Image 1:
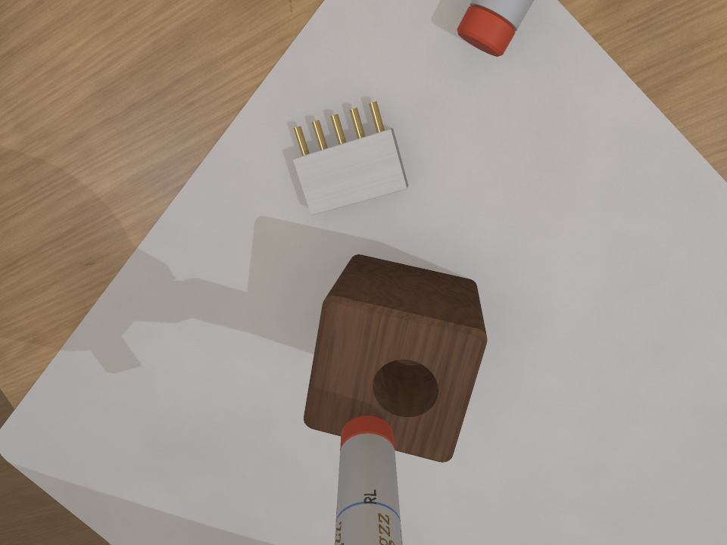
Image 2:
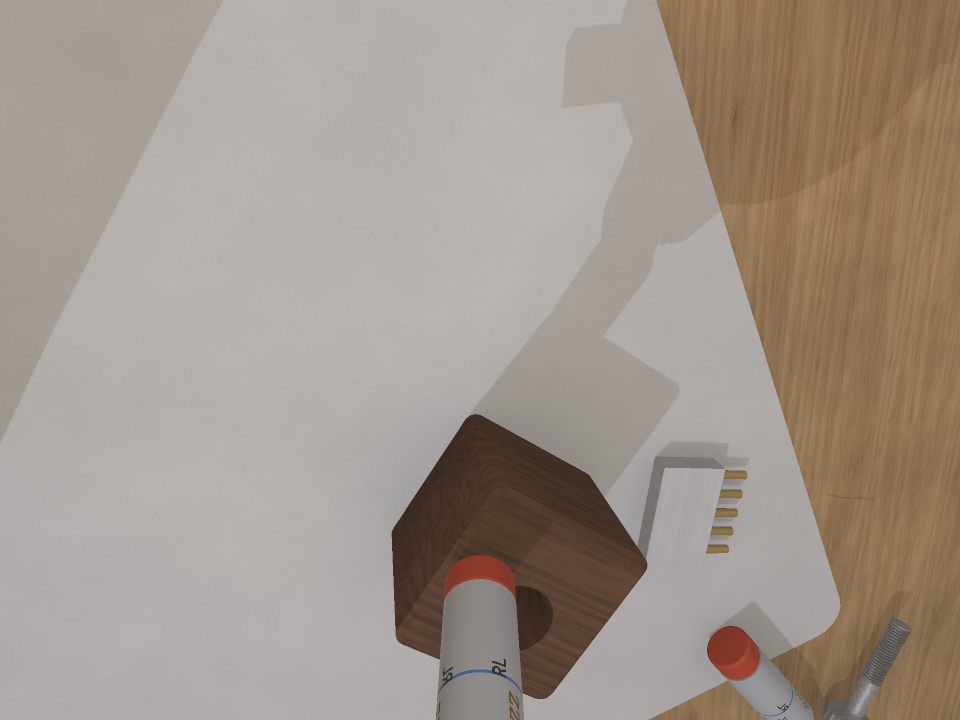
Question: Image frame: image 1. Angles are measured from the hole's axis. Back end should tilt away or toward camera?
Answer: toward

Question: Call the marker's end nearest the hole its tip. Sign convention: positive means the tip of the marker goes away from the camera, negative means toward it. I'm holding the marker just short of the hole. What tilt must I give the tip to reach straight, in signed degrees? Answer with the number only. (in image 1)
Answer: 4.4

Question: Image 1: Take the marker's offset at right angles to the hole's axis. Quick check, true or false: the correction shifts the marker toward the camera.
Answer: True

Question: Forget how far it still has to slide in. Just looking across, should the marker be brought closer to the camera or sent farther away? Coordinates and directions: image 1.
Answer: closer

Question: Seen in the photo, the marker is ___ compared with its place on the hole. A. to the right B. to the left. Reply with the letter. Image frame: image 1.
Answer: B

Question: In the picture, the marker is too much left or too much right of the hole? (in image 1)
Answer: Too much left

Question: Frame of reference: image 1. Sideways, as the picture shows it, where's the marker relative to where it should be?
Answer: Too far left

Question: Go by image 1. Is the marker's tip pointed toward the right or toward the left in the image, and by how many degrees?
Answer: Toward the left, 9.8°

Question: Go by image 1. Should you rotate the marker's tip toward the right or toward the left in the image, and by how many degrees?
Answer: Toward the right, 9.8°

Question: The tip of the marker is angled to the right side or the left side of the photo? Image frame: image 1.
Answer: It is angled to the left side.
